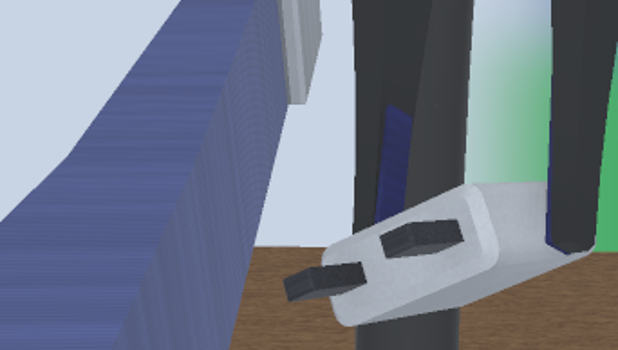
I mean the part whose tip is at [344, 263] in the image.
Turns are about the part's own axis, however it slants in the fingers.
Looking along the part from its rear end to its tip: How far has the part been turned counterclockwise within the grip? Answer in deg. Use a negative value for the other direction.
-13
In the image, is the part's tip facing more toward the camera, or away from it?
toward
